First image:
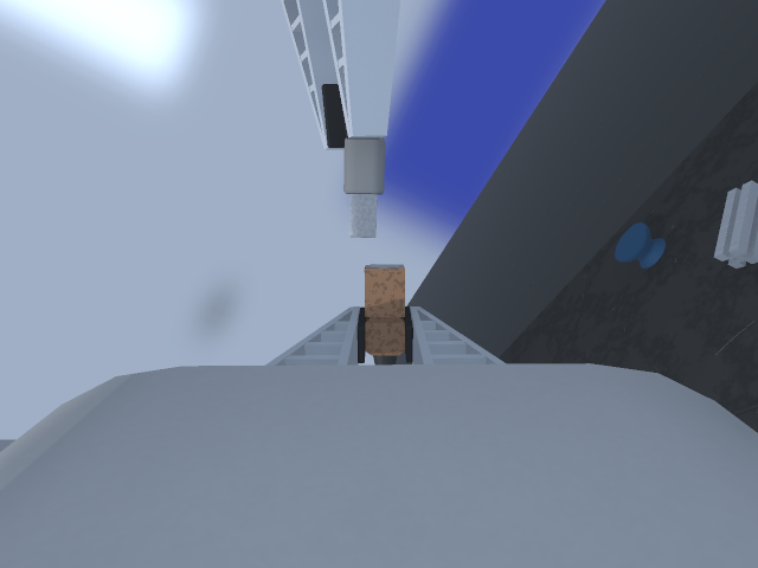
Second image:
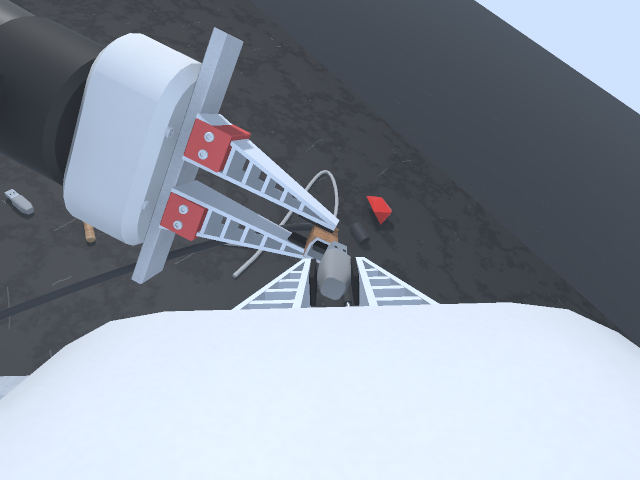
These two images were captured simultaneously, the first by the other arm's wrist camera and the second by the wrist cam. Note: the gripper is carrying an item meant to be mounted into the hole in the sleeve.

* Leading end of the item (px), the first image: (363, 237)
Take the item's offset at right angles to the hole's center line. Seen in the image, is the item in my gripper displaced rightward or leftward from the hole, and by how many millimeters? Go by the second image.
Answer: Rightward, 7 mm
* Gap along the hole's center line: 8 mm
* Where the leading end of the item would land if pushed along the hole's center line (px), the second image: (337, 243)
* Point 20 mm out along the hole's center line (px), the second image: (317, 270)
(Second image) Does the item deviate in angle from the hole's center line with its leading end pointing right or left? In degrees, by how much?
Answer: 1° right
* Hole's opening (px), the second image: (320, 251)
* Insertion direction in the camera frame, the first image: [0.01, 0.99, 0.13]
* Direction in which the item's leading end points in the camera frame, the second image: [0.08, -0.37, 0.93]
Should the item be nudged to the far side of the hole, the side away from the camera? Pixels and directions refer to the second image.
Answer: Yes
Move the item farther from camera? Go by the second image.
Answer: Yes
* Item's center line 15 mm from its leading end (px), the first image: (364, 182)
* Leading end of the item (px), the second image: (336, 250)
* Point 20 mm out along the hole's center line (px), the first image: (383, 192)
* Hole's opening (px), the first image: (384, 266)
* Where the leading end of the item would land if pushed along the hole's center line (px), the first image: (363, 265)
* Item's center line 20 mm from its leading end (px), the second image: (334, 273)
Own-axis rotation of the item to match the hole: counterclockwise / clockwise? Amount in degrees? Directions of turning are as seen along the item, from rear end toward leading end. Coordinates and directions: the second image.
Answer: 1° clockwise
